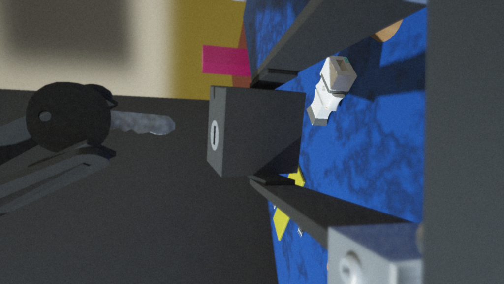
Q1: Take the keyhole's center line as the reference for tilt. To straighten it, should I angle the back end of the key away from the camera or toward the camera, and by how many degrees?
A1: Away from the camera, 7 degrees

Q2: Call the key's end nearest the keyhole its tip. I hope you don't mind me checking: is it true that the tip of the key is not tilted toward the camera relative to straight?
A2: Yes

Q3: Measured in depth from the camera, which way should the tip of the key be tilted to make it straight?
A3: Toward the camera

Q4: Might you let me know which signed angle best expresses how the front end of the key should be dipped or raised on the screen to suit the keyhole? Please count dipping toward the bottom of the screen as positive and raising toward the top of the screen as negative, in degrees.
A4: -4°

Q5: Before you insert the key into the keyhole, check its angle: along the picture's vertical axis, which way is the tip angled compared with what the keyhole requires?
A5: Down

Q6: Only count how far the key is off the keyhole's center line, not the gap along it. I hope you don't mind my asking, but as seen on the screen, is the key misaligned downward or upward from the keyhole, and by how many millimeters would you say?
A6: Upward, 4 mm

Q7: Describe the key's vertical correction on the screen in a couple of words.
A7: Move it down
